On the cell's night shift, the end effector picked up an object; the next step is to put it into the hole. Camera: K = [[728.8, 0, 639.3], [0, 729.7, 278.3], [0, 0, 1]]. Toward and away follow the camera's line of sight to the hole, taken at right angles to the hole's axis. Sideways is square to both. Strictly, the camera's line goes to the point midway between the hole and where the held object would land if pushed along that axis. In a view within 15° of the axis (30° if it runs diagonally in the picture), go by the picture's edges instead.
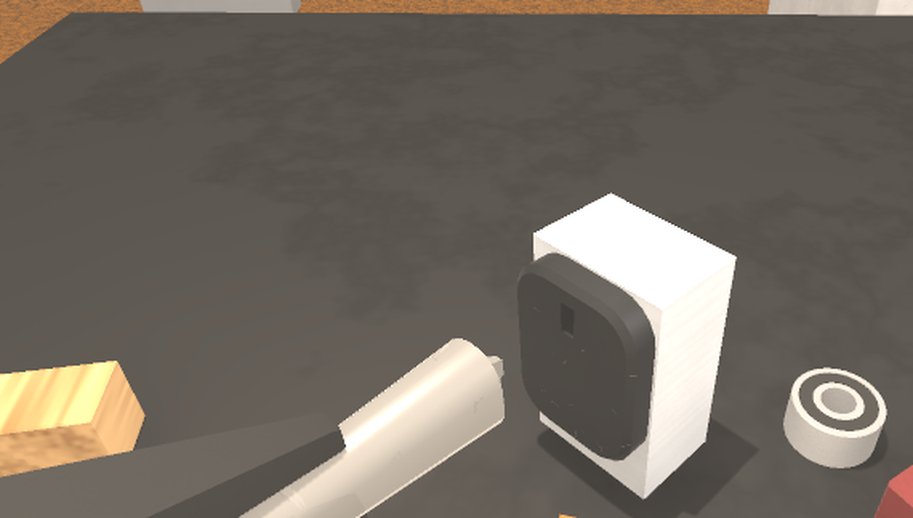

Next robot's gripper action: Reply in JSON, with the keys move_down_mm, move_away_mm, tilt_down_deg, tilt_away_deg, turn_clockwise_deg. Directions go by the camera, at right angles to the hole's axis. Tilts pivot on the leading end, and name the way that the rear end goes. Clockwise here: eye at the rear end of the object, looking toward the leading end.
{"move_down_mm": -0.1, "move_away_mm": -0.1, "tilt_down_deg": -2, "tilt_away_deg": 2, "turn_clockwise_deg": 2}
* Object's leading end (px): (500, 364)
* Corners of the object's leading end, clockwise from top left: (496, 356), (502, 359), (503, 373), (497, 369)
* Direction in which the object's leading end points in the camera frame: [0.61, -0.45, 0.65]
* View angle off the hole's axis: 57.8°
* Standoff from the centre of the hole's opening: 21.4 mm
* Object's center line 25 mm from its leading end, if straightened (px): (406, 425)
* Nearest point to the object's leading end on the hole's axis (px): (499, 364)
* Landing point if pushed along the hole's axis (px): (567, 321)
